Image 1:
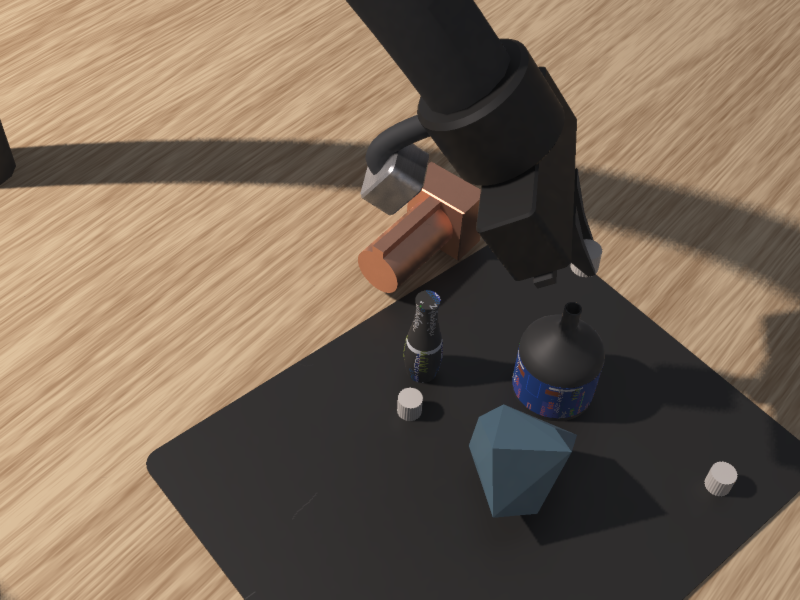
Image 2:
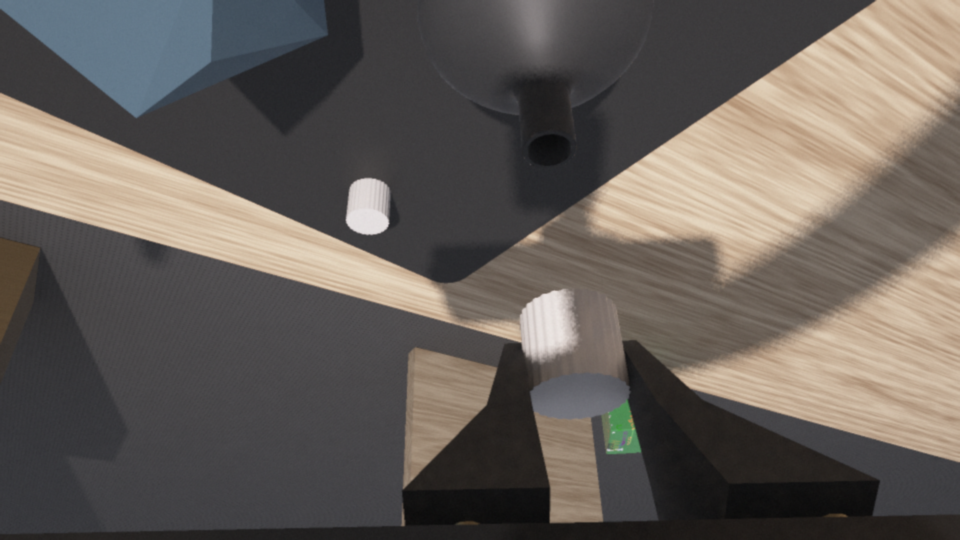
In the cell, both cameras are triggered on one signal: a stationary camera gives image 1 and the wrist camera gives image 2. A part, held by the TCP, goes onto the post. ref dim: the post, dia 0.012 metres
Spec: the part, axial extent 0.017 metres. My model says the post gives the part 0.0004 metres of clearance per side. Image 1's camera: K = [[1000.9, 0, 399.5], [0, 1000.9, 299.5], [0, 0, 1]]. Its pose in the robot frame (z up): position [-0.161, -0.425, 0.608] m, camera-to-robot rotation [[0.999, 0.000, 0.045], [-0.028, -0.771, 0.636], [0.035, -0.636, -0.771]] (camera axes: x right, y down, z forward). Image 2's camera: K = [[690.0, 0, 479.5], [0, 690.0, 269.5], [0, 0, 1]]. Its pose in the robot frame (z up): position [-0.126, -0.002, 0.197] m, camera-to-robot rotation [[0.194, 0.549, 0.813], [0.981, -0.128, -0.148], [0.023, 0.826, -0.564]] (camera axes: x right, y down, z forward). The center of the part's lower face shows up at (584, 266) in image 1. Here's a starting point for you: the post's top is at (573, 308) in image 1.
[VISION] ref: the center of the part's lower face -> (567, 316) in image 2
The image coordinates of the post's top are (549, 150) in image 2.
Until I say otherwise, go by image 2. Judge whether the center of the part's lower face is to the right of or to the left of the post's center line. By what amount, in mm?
0 mm
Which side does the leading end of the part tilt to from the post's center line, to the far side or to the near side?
far side
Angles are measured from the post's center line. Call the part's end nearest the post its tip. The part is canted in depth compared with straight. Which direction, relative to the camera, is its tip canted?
Away from the camera
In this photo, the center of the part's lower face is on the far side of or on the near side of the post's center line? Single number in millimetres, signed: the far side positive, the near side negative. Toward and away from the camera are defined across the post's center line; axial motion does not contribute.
0
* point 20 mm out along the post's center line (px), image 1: (578, 289)
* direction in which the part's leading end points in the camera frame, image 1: [0.00, 0.65, 0.76]
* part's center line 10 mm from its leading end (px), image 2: (573, 363)
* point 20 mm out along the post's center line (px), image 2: (557, 222)
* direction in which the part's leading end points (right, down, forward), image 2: [-0.03, -0.80, 0.60]
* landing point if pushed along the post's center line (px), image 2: (549, 150)
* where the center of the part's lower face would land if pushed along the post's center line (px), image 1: (573, 308)
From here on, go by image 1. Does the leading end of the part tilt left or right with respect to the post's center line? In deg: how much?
2° right
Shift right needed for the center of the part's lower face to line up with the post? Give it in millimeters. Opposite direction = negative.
0
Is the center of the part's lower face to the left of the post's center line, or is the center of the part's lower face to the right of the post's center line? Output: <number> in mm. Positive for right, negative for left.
0
